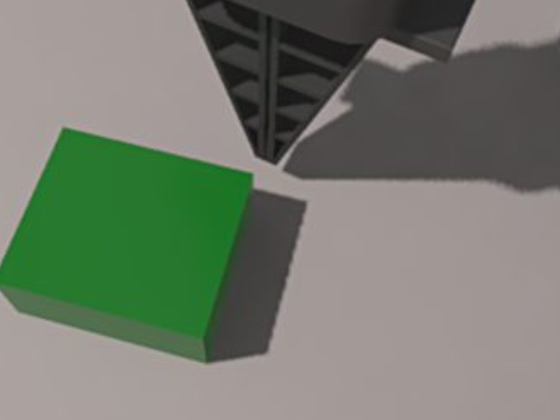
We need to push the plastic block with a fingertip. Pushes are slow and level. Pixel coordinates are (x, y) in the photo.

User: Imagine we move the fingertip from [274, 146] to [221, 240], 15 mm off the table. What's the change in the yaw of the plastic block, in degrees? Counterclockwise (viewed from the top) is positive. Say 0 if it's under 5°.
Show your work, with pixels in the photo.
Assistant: In the photo, it goes mostly down.
The center of mass is at [134, 244].
The push's line passes right of the center of mass.
Pushing down, right of the center of mass, turns it clockwise.
Answer: -23
